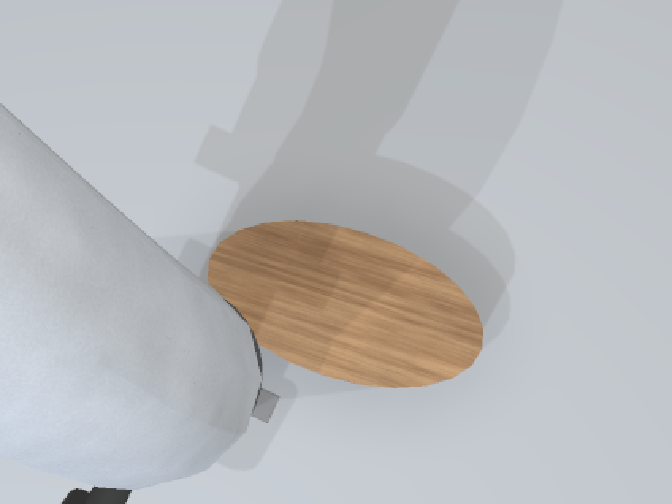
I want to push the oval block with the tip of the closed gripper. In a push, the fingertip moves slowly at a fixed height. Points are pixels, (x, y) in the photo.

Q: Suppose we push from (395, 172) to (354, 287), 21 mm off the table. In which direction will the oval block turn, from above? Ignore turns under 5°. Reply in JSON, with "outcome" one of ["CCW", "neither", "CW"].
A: {"outcome": "neither"}

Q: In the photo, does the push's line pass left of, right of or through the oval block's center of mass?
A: Through it

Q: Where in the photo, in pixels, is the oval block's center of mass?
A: (344, 304)
